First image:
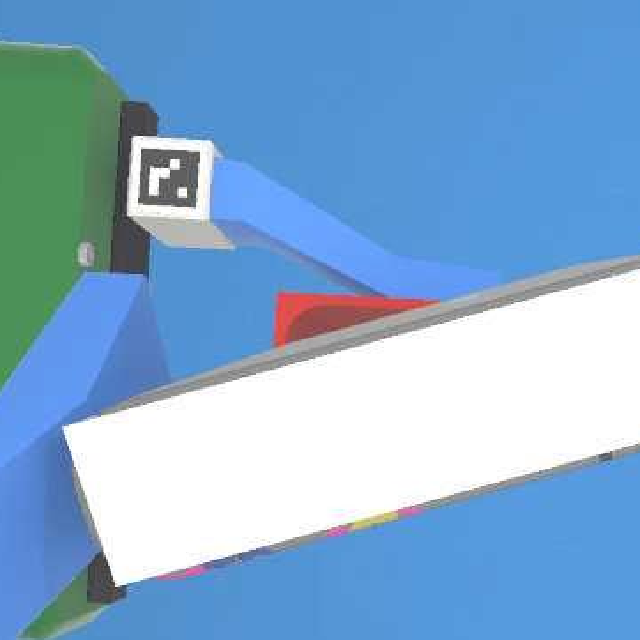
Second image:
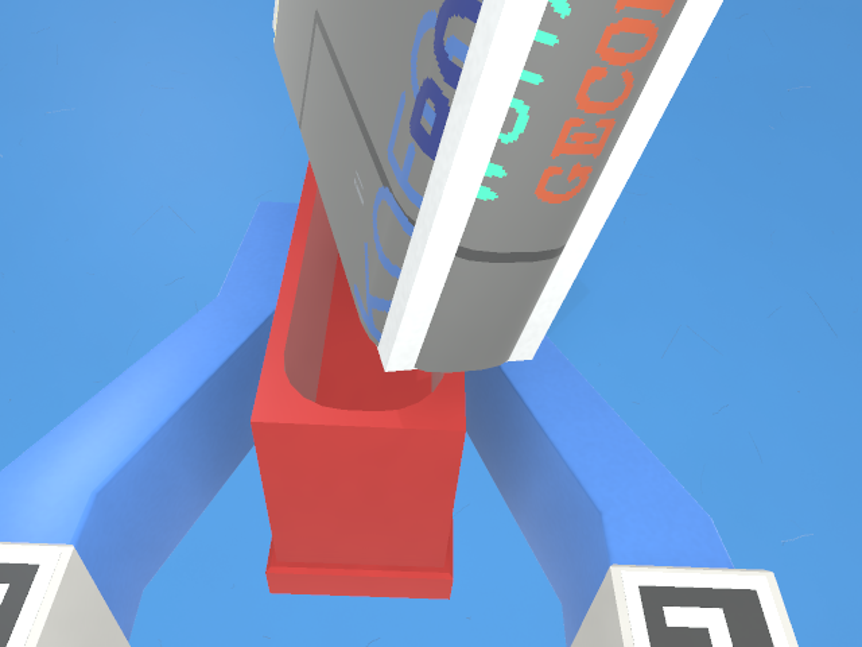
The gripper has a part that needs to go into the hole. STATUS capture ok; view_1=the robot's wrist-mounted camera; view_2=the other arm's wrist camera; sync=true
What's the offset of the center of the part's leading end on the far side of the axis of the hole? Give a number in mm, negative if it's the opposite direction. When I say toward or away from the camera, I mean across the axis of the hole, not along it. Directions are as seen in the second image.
-4
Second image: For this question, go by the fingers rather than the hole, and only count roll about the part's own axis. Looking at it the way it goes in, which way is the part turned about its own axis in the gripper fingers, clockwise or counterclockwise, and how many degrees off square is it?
18° counterclockwise
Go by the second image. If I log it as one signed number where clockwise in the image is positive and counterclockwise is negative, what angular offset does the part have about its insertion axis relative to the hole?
-18°
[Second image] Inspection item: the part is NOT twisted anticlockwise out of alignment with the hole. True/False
False
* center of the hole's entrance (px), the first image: [463, 359]
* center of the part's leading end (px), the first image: [443, 352]
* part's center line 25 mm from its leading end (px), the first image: [441, 362]
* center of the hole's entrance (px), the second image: [379, 212]
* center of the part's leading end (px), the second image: [378, 163]
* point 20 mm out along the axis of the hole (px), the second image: [381, 94]
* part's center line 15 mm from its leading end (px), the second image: [402, 64]
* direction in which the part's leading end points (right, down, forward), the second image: [-0.25, 0.69, 0.68]
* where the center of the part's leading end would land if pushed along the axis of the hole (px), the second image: [377, 229]
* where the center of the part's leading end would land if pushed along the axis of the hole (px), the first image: [445, 358]
